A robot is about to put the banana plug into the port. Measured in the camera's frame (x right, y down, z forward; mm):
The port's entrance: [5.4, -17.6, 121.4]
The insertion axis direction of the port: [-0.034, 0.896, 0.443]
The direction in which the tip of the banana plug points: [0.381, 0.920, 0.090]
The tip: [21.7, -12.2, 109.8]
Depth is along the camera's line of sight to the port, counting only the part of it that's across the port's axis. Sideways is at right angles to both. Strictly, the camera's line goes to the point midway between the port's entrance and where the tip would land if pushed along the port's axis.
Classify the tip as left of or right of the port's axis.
Right

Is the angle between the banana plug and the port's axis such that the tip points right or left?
Right

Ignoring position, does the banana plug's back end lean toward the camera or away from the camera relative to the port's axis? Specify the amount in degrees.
18° away

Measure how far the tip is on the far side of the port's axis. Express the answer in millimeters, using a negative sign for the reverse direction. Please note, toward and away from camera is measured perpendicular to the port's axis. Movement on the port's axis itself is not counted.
-10
